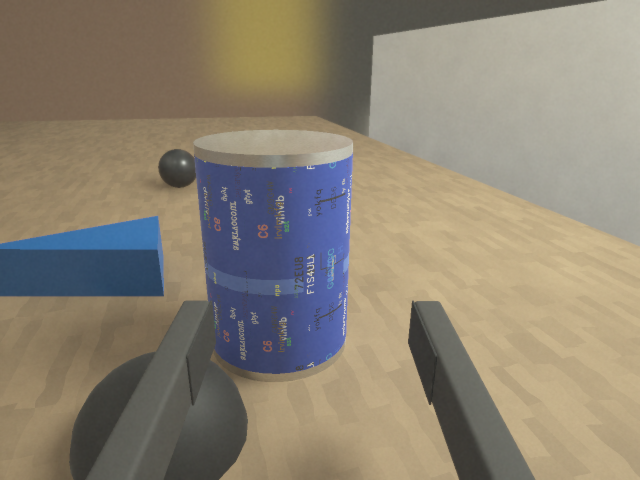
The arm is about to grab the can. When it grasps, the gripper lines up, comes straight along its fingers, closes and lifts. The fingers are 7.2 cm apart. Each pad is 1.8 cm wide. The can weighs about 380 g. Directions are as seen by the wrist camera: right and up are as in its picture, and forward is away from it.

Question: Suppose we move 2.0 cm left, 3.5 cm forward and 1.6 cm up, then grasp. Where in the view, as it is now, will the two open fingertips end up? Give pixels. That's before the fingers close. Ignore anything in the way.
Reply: [188, 271] and [349, 272]

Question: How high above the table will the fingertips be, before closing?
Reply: 5.7 cm

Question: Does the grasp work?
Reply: No.

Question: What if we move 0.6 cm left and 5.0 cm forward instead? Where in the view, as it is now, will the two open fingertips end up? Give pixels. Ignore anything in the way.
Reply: [226, 302] and [375, 302]

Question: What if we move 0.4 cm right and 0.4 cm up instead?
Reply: [224, 310] and [419, 311]

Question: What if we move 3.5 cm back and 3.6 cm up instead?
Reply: [184, 218] and [434, 220]
